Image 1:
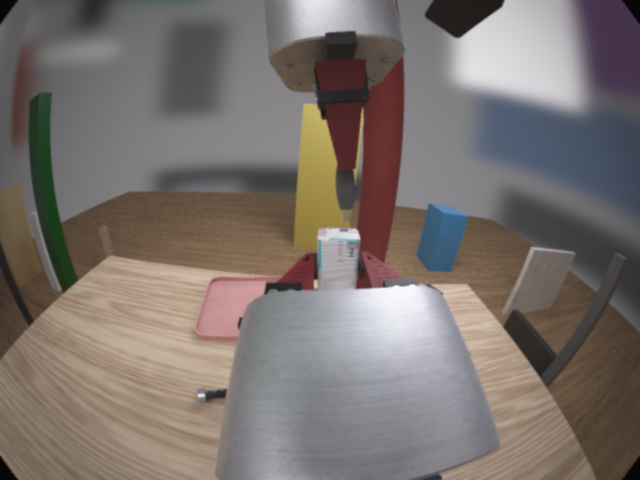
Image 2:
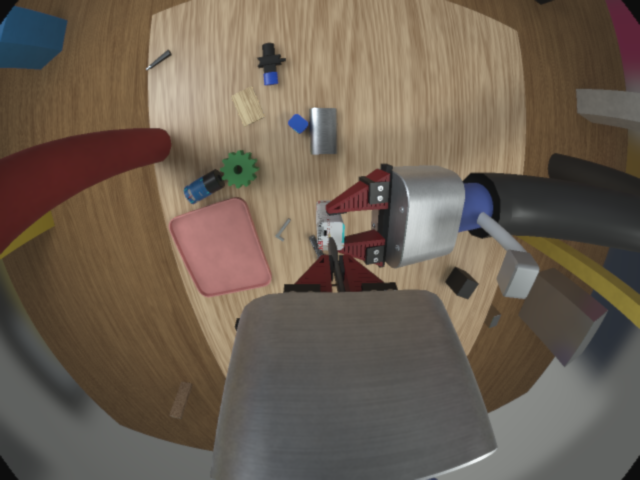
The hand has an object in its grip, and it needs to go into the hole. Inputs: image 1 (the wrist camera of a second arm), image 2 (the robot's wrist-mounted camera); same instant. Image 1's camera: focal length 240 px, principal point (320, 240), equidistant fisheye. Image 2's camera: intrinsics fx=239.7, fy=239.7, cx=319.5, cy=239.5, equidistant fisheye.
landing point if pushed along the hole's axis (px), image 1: (346, 232)
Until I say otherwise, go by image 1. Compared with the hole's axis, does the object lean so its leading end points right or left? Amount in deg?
4 deg right
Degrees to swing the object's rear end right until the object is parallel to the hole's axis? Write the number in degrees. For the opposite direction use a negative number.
+4
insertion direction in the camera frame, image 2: [-0.05, -0.47, 0.88]
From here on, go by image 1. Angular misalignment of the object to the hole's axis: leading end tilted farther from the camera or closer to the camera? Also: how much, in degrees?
2 deg farther
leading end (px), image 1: (346, 221)
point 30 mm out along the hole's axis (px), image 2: (328, 254)
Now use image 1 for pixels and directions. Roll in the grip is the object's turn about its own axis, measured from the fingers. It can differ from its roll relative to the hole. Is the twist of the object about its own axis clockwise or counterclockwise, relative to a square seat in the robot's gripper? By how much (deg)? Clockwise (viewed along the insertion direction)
Unclear from this view: somewhere between 11 deg clockwise and 26 deg counterclockwise. I'd look again from closer, or from another side.
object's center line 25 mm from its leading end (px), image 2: (333, 256)
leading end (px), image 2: (329, 235)
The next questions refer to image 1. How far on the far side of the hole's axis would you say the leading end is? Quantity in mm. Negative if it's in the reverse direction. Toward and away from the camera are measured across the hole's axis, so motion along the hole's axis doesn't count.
-2.2
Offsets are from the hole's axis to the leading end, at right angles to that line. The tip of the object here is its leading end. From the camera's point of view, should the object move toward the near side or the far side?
Toward the far side.
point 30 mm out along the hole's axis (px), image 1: (345, 179)
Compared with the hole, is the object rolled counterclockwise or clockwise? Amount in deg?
Can't tell exactly from this view: probably between 21 deg clockwise and 16 deg counterclockwise. A closer look or another angle would help.
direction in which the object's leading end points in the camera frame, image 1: [0.06, 0.91, 0.41]
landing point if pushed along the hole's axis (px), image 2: (328, 231)
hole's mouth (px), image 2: (325, 233)
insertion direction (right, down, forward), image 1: [0.00, 0.93, 0.38]
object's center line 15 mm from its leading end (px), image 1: (345, 195)
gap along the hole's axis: 6.4 mm
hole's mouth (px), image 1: (343, 230)
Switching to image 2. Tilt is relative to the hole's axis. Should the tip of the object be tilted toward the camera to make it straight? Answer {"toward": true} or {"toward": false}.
{"toward": false}
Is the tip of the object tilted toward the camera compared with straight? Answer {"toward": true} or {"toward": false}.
{"toward": true}
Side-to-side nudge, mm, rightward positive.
-2.5 mm
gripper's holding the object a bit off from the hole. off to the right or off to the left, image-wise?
to the right
